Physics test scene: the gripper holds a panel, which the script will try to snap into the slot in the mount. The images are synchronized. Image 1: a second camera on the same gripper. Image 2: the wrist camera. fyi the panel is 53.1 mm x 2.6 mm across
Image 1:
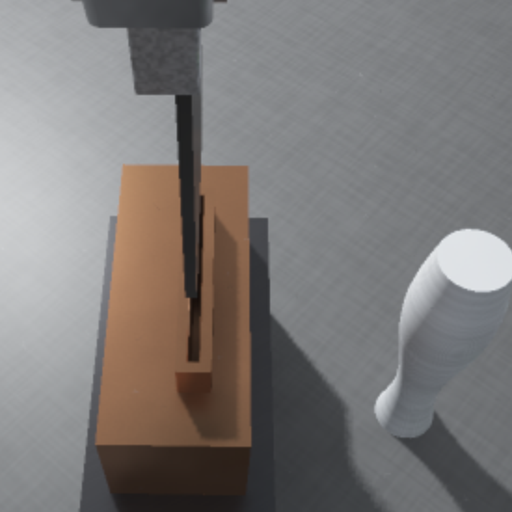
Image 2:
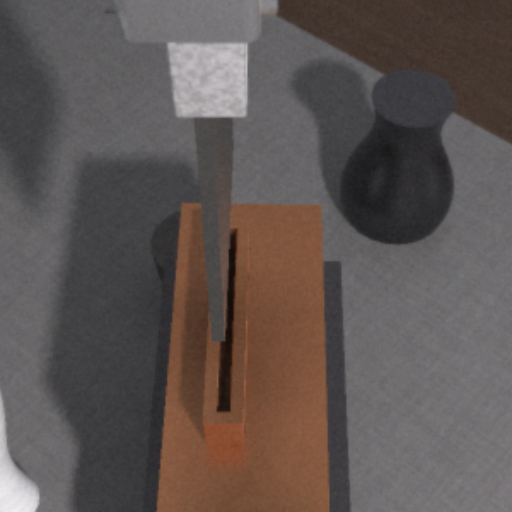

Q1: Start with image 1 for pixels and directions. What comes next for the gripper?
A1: It's lined up and straight, so push it straight in.
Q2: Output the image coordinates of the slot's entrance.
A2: (196, 272)
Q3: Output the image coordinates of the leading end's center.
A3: (194, 203)
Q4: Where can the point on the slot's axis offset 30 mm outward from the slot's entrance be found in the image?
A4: (194, 196)
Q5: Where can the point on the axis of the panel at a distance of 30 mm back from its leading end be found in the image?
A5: (191, 104)
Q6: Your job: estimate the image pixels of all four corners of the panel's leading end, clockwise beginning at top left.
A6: (192, 121), (202, 121), (197, 298), (185, 298)
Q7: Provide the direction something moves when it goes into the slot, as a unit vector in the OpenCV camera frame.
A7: [0.00, 0.51, 0.86]
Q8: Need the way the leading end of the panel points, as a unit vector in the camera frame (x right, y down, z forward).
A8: [0.00, 0.51, 0.86]
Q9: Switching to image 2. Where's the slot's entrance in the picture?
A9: (227, 313)
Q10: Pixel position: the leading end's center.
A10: (223, 237)
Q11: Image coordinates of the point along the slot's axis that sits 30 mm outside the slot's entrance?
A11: (223, 228)
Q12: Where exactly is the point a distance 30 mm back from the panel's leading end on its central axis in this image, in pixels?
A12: (217, 127)
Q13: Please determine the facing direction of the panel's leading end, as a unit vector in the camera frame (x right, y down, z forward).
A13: [0.00, 0.51, 0.86]
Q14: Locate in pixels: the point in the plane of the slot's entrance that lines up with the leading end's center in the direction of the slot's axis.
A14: (227, 313)
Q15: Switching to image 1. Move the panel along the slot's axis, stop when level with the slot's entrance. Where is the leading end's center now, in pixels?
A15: (196, 272)
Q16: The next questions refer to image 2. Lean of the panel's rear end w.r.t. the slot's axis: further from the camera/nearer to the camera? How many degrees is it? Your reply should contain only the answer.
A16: 0°
